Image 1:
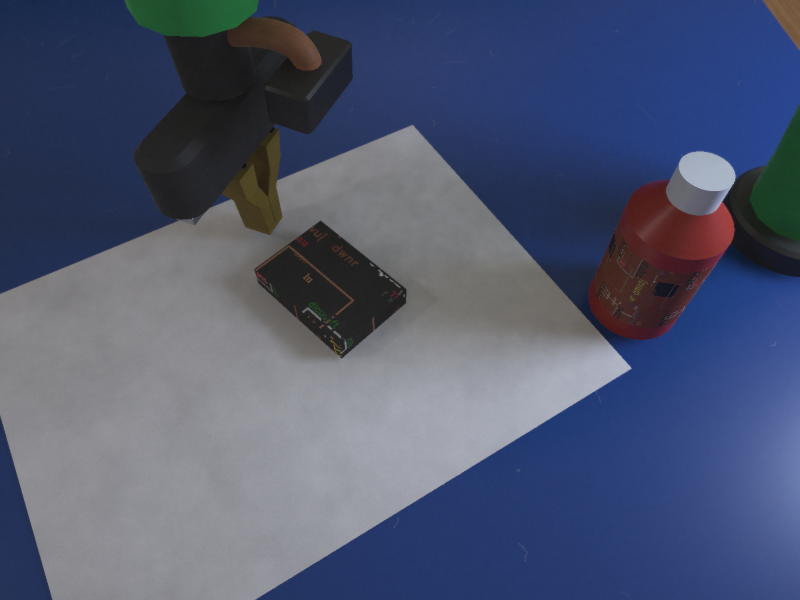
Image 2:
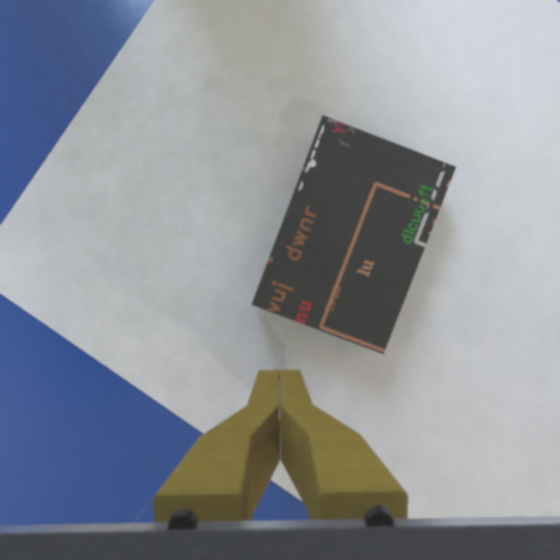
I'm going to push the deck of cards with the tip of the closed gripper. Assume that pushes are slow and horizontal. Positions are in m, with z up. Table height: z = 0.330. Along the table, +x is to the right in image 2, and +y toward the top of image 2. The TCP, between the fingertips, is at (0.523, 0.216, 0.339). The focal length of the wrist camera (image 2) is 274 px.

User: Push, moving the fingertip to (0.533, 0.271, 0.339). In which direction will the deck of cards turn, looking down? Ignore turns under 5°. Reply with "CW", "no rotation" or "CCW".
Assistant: CW

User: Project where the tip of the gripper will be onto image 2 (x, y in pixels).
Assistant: (301, 266)

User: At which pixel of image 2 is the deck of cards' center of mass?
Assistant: (348, 238)

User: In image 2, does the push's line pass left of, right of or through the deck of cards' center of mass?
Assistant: Left of it
